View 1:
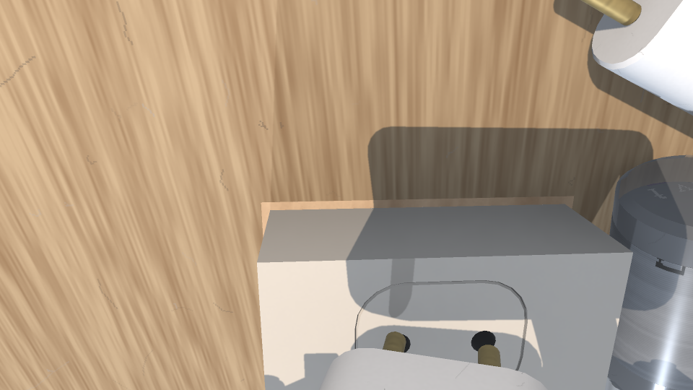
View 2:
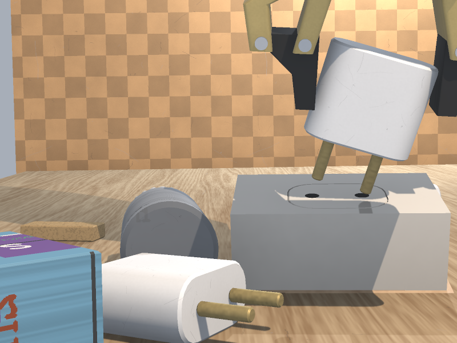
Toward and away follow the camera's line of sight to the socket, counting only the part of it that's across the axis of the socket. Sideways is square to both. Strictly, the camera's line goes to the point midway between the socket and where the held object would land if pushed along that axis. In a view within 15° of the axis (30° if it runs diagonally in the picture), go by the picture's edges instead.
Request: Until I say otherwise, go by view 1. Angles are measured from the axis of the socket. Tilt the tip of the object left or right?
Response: Left

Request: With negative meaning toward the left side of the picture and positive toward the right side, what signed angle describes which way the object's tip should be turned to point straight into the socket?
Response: -16°

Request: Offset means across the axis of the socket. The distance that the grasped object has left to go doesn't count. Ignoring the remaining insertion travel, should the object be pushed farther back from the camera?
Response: Yes.

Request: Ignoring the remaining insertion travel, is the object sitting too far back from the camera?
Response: No.
